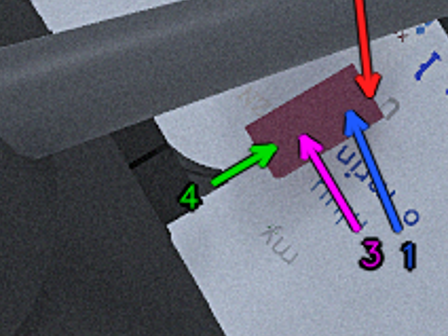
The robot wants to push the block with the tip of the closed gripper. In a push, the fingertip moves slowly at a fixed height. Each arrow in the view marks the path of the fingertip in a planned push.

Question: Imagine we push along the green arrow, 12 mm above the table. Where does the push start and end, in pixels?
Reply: From [214, 182] to [272, 148]

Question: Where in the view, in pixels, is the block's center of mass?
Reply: [316, 122]

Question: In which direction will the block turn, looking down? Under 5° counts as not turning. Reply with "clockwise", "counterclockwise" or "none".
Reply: none
